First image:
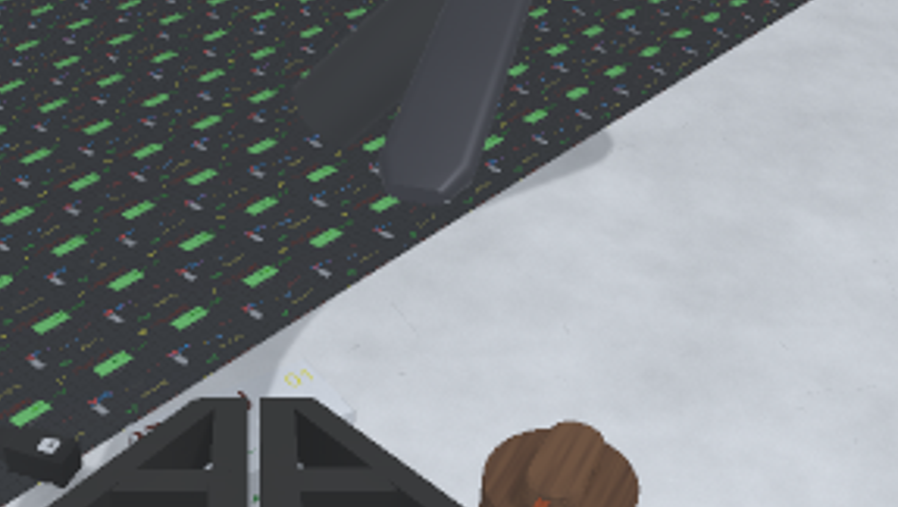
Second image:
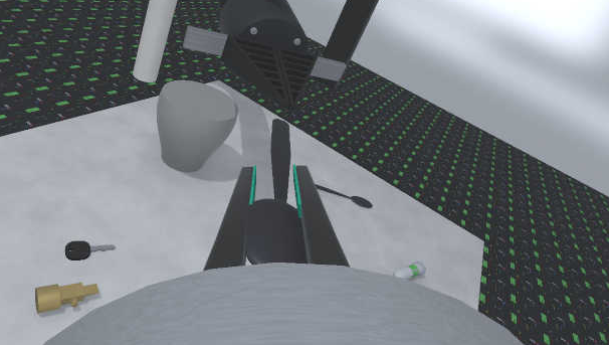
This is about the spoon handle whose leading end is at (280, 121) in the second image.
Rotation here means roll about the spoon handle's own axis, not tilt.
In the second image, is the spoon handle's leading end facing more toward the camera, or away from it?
away
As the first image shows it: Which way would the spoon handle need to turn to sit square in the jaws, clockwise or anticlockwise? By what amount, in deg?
clockwise, 22°
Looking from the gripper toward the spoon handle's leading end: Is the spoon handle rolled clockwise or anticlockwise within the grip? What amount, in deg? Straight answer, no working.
clockwise, 22°
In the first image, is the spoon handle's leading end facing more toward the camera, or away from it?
toward
